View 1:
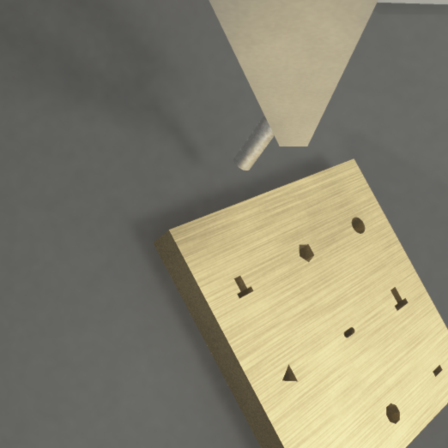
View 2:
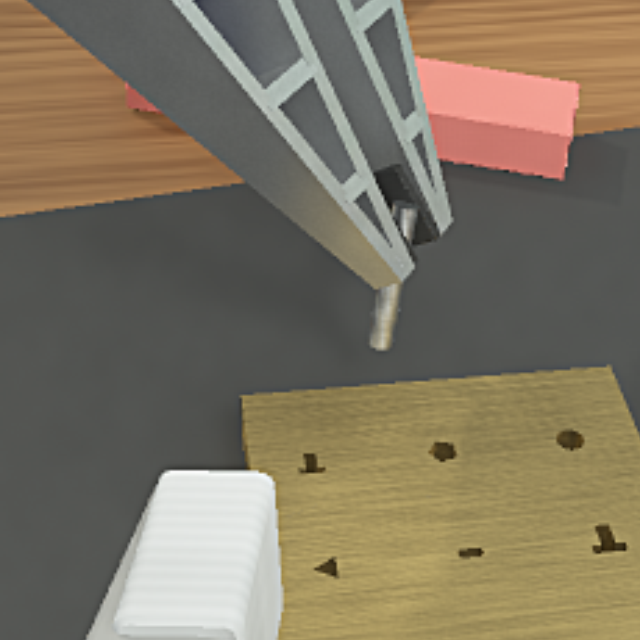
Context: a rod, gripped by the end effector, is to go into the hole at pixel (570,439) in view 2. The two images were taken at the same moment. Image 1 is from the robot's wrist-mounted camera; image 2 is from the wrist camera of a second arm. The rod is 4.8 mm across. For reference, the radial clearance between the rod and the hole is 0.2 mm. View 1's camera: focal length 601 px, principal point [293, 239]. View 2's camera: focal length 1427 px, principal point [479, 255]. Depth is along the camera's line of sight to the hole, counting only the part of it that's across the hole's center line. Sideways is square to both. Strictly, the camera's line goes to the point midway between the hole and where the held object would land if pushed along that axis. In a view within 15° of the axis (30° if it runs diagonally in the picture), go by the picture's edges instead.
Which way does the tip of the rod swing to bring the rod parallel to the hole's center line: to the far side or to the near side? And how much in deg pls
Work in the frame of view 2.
18° to the far side

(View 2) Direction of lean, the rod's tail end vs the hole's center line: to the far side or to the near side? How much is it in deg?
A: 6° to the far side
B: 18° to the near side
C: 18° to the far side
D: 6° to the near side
C

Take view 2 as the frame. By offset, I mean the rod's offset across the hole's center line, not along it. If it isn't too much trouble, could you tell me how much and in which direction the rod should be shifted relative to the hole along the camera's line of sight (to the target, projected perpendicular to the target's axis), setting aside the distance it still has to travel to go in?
17.2 mm toward the camera

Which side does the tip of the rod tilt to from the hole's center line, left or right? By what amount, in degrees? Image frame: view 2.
5° left

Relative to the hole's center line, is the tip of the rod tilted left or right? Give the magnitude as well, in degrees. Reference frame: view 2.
5° left
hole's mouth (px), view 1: [358, 225]
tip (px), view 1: [242, 163]
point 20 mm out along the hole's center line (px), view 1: [409, 197]
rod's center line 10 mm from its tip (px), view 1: [262, 134]
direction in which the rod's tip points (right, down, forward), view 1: [-0.54, 0.63, 0.56]
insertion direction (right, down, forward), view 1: [-0.59, 0.35, 0.72]
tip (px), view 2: [379, 344]
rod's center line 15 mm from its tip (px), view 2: [393, 271]
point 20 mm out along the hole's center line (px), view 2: [585, 356]
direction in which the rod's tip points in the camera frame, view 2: [-0.19, 0.92, 0.33]
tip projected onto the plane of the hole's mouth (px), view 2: [378, 353]
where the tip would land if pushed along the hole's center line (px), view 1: [237, 167]
